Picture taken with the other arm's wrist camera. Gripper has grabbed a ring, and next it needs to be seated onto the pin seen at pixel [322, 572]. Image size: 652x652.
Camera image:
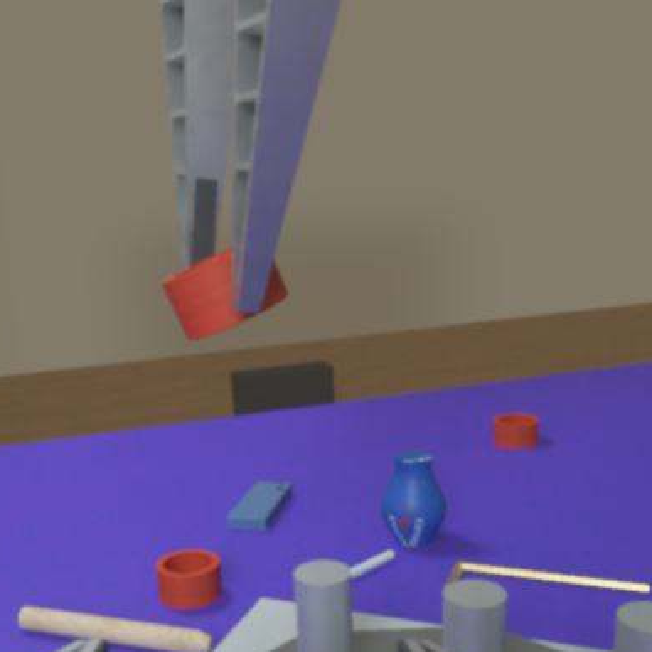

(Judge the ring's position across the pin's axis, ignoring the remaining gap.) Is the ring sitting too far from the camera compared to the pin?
No
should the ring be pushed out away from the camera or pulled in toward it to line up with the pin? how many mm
pushed out away from the camera, 4 mm
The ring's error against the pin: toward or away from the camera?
Toward
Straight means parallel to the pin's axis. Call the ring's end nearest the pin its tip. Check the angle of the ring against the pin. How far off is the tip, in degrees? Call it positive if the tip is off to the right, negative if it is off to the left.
+21°
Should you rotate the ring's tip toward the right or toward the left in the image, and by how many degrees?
Toward the left, 21°
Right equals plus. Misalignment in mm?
-18 mm
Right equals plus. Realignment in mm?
18 mm
